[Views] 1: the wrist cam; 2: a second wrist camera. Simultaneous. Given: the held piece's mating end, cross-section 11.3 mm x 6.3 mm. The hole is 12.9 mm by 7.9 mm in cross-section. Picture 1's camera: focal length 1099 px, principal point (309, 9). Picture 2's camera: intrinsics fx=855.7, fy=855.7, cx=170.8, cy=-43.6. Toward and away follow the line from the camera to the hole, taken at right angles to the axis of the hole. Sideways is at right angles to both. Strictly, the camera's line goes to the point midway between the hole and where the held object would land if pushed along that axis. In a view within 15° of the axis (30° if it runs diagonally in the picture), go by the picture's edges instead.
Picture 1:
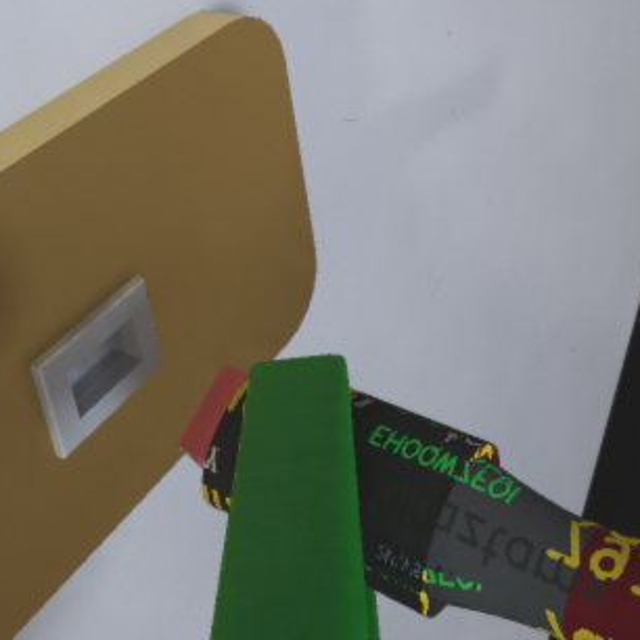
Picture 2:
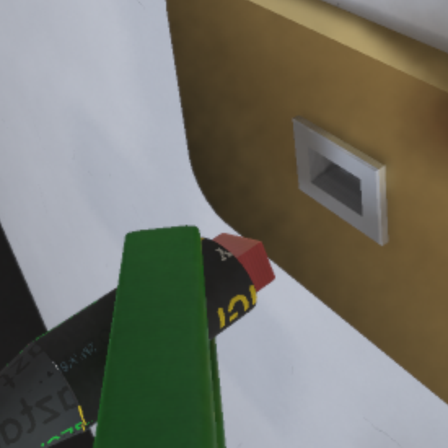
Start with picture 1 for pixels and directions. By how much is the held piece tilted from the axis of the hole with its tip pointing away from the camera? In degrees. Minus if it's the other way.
1.7

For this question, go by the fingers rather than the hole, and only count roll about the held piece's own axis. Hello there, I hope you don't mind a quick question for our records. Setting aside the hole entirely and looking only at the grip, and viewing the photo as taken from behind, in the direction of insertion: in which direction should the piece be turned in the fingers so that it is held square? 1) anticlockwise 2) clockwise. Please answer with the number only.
2

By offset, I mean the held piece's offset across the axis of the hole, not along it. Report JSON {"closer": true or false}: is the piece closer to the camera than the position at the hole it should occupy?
{"closer": true}

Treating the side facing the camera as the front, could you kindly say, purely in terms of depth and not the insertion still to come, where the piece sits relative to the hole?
In front of it

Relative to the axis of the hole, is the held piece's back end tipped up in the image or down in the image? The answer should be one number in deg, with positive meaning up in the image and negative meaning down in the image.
-1.1

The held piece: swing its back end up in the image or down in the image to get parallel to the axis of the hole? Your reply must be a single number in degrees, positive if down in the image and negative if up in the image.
-1.1

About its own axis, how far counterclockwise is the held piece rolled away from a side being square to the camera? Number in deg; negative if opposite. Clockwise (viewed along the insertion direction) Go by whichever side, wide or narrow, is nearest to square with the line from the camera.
-12.2

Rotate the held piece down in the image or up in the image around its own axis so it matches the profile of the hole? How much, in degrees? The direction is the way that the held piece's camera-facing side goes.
Up, 24.3°

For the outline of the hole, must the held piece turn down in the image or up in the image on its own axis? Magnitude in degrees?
Up, 24.3°
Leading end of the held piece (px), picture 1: (210, 414)
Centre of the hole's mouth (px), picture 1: (106, 366)
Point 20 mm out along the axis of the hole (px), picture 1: (217, 412)
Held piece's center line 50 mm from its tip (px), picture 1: (583, 582)
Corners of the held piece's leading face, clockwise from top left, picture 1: (222, 365), (241, 387), (198, 463), (177, 443)
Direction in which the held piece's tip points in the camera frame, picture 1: [-0.80, -0.12, 0.59]
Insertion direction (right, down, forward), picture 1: [-0.82, -0.12, 0.56]
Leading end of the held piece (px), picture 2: (249, 254)
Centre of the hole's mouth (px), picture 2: (334, 180)
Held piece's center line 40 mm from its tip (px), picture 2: (31, 402)
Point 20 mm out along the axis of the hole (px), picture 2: (244, 235)
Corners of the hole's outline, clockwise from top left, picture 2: (307, 146), (360, 179), (362, 217), (310, 182)
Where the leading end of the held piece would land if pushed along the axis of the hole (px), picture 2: (343, 195)
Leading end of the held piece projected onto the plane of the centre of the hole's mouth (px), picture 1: (93, 365)

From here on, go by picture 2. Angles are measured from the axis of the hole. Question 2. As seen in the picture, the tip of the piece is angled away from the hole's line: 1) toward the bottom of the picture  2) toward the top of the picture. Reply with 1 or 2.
2

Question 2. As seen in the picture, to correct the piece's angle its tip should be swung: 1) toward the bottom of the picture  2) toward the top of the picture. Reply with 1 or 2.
1
